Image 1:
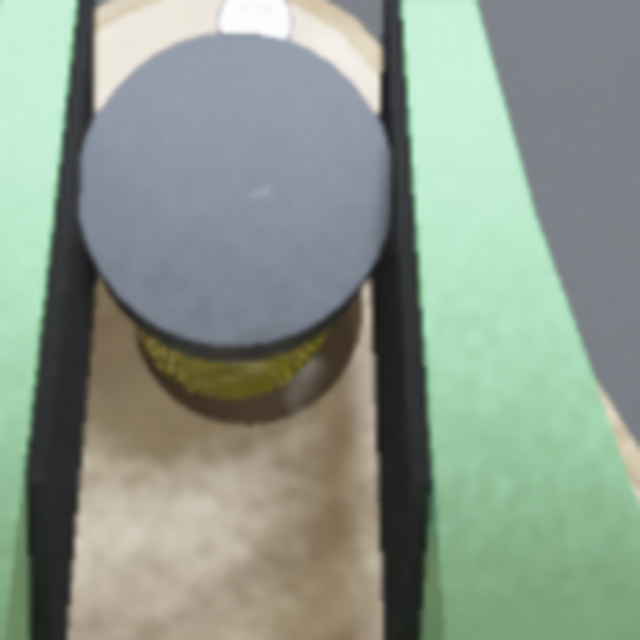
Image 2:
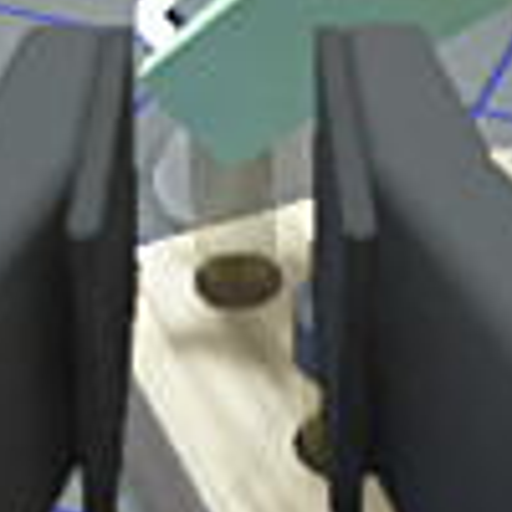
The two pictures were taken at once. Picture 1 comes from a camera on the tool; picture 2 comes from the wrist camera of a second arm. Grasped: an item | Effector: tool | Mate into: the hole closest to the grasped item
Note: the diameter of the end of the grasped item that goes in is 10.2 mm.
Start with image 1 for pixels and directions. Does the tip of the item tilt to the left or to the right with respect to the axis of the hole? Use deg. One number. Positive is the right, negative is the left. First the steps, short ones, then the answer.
Tip at (233, 298)
30 mm back along its center line: (235, 216)
If it were straight, that would be at (232, 216)
The difference has a component of 3.2 px to the right
At about 24.13 px/mm, that's 3.2 / 24.13 = 0.1 mm
Its back end leans asin(0.1 / 30) = 0° that way
So: 0
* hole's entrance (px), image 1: (248, 306)
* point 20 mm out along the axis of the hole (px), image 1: (249, 258)
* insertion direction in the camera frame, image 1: [-0.08, 0.28, 0.96]
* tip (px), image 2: (235, 261)
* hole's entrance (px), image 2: (237, 280)
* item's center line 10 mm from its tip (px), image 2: (233, 199)
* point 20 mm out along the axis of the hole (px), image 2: (232, 157)
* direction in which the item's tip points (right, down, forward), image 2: [0.03, 0.80, 0.60]
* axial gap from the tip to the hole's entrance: 3.9 mm
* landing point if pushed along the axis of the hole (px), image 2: (236, 284)
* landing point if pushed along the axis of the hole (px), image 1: (233, 306)
